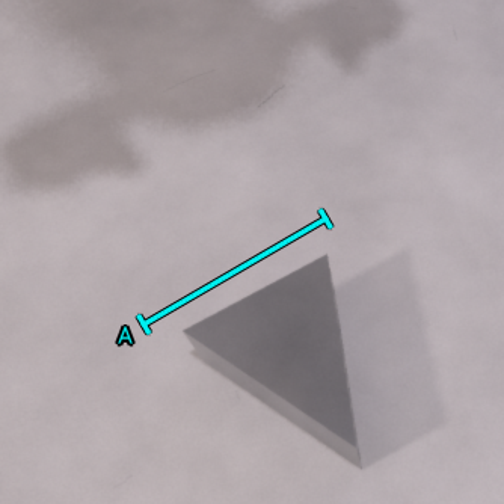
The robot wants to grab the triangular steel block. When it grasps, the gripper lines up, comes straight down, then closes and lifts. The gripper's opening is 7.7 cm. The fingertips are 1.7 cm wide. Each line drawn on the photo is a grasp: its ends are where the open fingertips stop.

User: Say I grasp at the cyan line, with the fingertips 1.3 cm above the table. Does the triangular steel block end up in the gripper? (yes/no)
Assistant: no
